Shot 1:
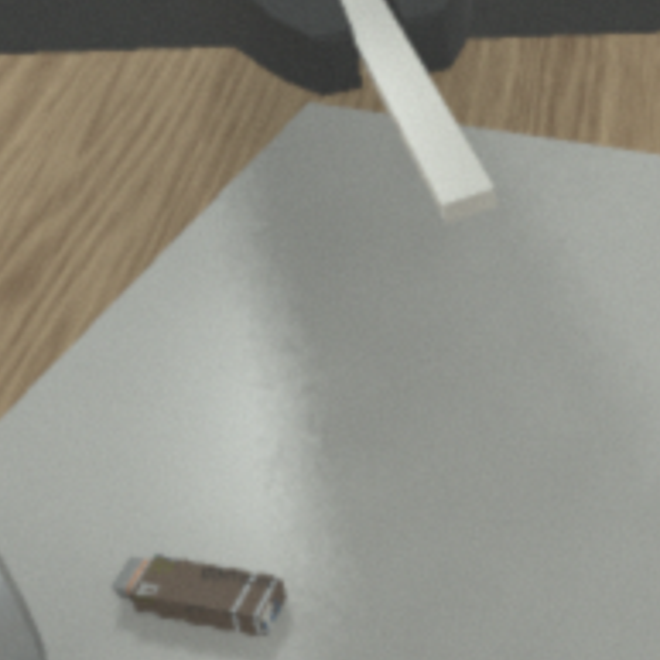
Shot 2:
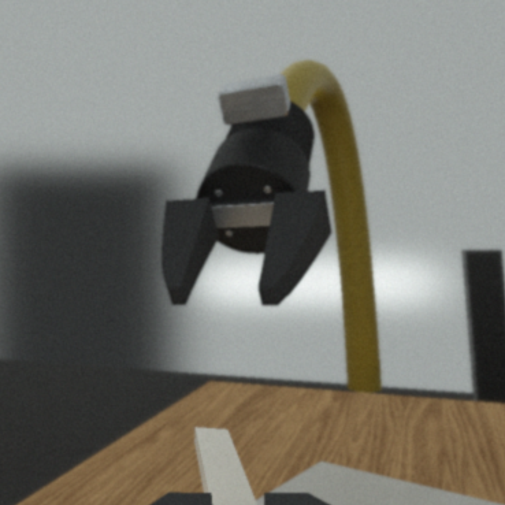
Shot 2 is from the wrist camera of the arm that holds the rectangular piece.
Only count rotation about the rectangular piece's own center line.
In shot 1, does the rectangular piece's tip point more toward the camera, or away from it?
Toward
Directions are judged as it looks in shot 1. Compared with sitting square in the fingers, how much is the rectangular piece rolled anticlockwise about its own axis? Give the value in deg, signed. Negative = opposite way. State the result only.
5
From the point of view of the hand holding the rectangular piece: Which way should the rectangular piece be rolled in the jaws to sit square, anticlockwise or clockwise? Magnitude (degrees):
5° anticlockwise
